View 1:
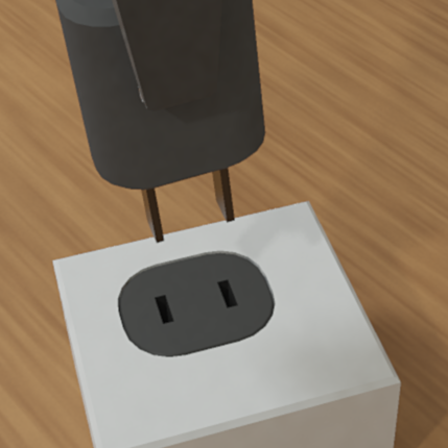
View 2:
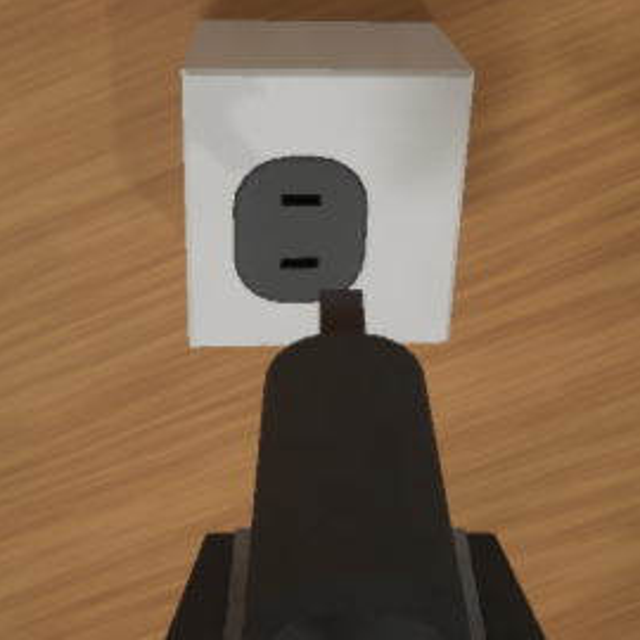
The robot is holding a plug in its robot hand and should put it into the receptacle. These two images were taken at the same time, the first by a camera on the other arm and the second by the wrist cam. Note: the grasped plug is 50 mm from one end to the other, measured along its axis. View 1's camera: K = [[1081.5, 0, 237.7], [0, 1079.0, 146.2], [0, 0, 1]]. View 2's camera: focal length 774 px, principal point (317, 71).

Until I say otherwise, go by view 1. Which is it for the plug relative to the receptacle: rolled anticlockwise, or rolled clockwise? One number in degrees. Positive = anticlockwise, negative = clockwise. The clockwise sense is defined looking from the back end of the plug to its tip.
2

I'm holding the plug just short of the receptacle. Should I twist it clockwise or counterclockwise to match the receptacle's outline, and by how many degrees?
Clockwise, 2 degrees.

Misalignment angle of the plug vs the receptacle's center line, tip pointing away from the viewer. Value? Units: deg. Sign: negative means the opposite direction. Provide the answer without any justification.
-3

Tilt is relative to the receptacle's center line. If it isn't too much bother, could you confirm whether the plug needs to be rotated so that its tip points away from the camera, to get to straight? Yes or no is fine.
Yes

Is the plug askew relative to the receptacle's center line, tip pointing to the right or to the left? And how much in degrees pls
right, 3°

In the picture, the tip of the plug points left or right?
right

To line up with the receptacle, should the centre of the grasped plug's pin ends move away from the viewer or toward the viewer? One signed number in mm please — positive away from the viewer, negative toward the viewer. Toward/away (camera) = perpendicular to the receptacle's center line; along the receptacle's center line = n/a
5

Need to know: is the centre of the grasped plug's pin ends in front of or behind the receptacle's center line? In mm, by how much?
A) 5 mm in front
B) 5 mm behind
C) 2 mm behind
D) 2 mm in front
A
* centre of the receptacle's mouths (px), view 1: (196, 301)
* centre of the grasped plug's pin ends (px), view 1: (191, 222)
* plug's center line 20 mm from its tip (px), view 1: (176, 131)
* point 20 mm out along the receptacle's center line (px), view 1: (189, 229)
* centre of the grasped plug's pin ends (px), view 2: (340, 327)
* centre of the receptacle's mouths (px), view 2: (300, 232)
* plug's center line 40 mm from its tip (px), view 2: (351, 596)
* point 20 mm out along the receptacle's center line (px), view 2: (306, 298)
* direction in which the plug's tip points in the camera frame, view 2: [0.00, -0.36, 0.93]
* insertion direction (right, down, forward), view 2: [-0.07, -0.31, 0.95]
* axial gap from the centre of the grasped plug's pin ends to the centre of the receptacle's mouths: 26 mm
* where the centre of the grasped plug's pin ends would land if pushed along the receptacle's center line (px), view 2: (326, 235)
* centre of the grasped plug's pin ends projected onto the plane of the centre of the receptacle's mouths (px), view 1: (199, 319)
